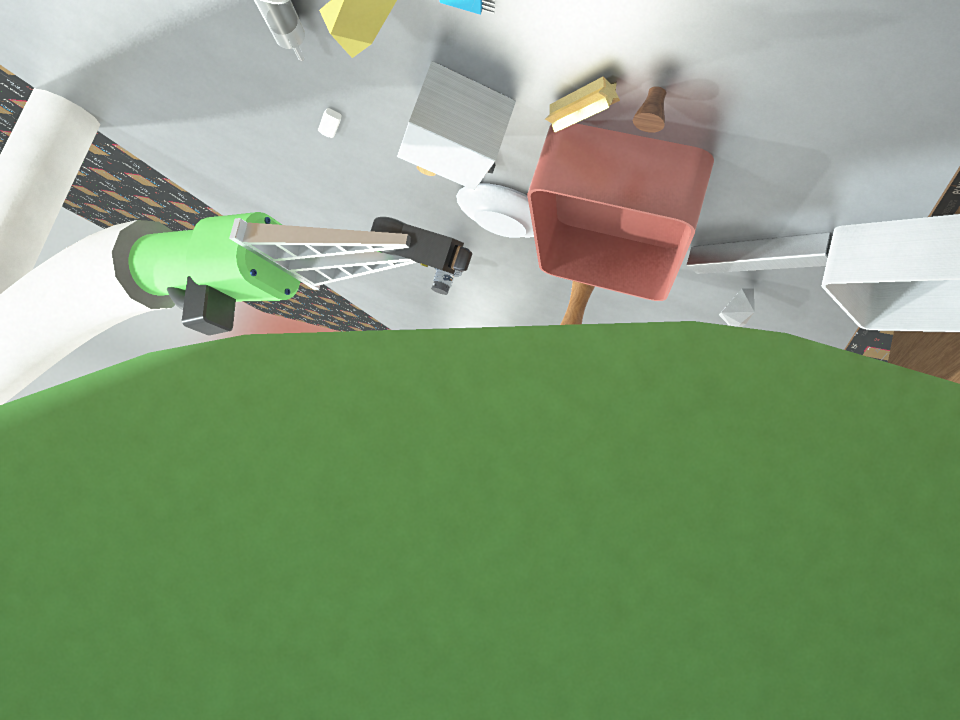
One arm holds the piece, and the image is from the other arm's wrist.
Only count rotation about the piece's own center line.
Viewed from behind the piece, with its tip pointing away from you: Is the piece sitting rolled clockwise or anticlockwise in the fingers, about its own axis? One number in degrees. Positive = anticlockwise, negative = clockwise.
-14

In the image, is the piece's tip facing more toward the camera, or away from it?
toward

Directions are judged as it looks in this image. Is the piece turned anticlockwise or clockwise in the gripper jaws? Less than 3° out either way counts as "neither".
anticlockwise

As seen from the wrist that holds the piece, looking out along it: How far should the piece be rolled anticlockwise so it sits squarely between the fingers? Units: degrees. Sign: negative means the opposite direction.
14
